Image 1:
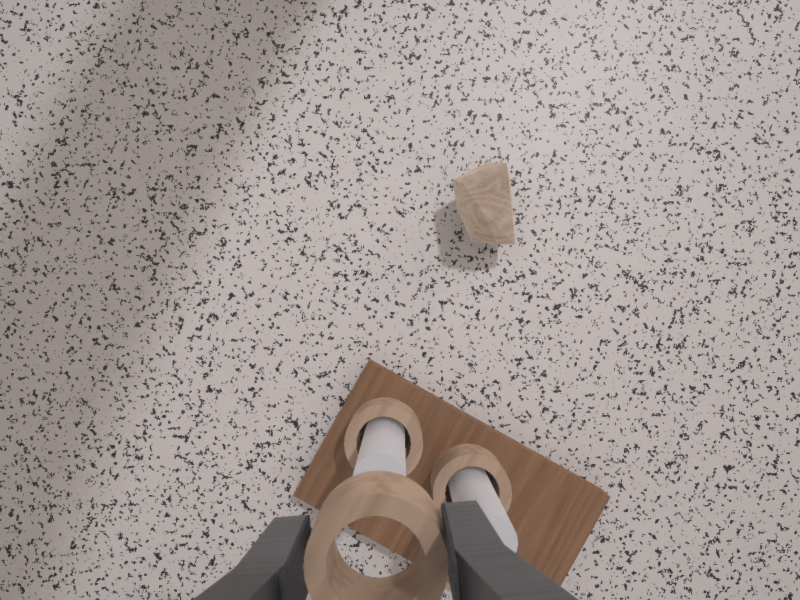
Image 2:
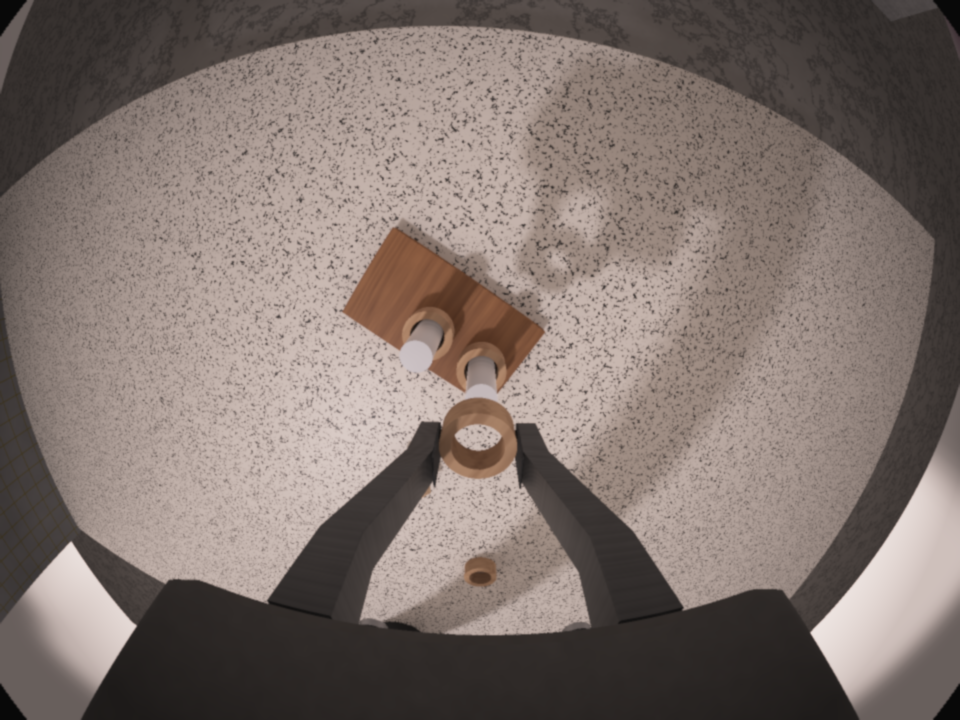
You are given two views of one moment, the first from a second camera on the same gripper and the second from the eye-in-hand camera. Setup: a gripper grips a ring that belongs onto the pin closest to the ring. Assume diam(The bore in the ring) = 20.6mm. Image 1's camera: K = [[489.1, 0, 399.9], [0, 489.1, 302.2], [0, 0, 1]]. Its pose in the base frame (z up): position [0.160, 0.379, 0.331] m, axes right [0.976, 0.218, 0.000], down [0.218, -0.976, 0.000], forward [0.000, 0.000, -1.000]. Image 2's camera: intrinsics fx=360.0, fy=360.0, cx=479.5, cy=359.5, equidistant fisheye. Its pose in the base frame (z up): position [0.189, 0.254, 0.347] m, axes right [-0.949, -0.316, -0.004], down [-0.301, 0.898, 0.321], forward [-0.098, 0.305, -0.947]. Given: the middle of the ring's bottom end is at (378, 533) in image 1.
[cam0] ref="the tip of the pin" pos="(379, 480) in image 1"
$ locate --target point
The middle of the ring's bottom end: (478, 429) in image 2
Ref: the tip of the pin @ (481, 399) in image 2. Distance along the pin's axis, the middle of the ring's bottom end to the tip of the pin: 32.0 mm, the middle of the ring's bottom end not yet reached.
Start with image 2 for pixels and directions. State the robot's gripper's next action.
It's lined up and straight, so push it straight on.
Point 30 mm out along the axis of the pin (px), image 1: (373, 525)
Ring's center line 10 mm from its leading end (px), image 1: (376, 555)
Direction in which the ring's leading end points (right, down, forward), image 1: [0.00, 0.00, 1.00]
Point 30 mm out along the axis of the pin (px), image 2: (481, 429)
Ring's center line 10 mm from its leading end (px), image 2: (478, 442)
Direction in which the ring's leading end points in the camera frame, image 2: [0.00, -0.32, 0.95]
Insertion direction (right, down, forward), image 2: [0.00, -0.32, 0.95]
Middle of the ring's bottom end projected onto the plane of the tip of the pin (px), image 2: (478, 397)
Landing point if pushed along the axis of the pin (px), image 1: (383, 482)
